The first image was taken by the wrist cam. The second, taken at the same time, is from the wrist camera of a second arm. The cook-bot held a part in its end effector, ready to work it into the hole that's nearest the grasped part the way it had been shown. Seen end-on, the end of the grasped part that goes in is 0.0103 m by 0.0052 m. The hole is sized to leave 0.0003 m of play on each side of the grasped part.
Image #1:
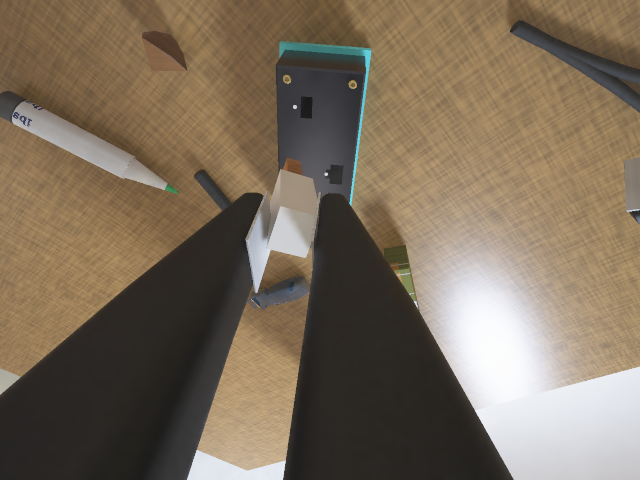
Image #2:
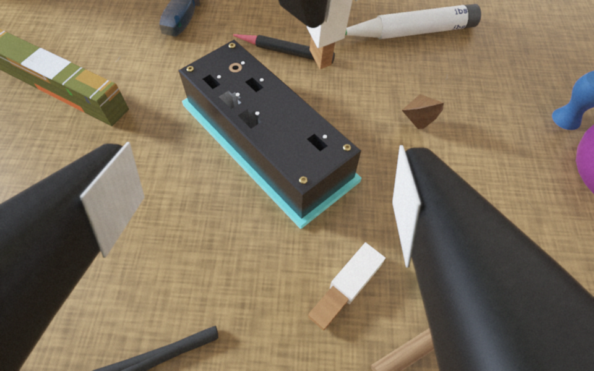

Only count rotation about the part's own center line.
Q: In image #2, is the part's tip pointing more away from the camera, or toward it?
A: Away
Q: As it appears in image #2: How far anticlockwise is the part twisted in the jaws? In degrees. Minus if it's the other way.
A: -21
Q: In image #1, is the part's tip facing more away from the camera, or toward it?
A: Away
